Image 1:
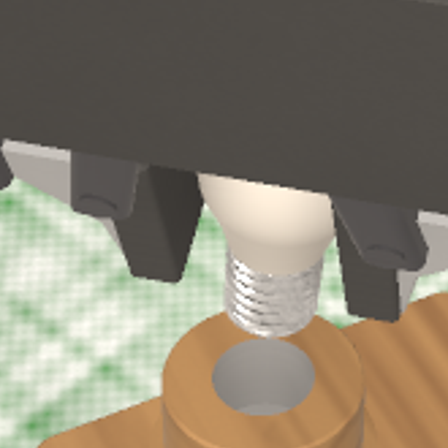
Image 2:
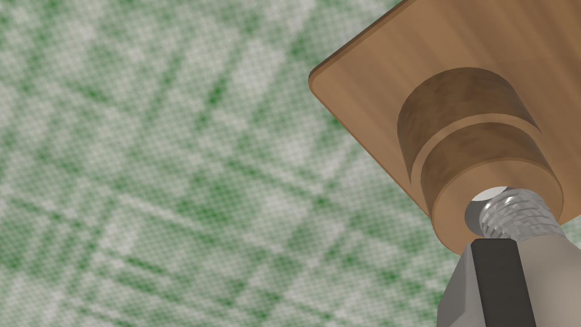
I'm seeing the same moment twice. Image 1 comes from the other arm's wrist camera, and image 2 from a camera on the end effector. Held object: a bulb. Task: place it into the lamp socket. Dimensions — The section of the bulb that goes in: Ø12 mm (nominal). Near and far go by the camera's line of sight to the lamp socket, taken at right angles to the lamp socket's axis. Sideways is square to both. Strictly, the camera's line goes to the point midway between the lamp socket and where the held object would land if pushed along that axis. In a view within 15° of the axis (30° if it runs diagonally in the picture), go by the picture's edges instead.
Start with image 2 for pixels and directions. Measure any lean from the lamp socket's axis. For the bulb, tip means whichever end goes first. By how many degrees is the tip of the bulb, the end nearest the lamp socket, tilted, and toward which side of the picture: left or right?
3° to the left
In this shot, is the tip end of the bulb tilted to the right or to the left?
It's tilted to the left.
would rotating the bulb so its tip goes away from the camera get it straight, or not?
yes
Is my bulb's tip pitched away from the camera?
No.
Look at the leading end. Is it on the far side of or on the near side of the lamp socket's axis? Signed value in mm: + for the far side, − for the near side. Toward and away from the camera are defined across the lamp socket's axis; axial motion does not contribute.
-5.3
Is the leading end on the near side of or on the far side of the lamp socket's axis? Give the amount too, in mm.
5.3 mm to the near side
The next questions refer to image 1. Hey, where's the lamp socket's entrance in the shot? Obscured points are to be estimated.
[263, 376]
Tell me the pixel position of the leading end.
[270, 302]
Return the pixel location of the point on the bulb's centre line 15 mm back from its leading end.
[279, 219]
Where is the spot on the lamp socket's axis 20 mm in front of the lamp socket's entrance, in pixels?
[262, 258]
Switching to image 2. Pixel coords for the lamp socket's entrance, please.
[497, 212]
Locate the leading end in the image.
[510, 212]
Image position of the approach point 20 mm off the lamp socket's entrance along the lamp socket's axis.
[530, 288]
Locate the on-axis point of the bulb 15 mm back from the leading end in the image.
[544, 275]
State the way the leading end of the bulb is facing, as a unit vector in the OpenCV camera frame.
[-0.09, -0.60, 0.79]
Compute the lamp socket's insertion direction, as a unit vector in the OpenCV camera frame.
[0.00, -0.56, 0.83]
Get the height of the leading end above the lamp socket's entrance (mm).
7.0
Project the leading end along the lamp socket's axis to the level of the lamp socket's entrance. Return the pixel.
[499, 189]
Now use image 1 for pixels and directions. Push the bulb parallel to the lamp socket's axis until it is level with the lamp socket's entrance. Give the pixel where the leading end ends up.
[270, 342]
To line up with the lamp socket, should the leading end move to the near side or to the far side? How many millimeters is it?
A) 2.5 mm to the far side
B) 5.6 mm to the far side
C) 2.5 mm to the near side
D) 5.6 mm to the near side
D
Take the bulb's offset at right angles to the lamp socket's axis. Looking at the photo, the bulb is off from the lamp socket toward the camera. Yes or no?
No
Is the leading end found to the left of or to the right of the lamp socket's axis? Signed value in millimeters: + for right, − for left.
0.9
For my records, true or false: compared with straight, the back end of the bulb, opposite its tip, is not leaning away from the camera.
True
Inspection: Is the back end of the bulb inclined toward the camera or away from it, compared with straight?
The back end is inclined 5° toward the camera.
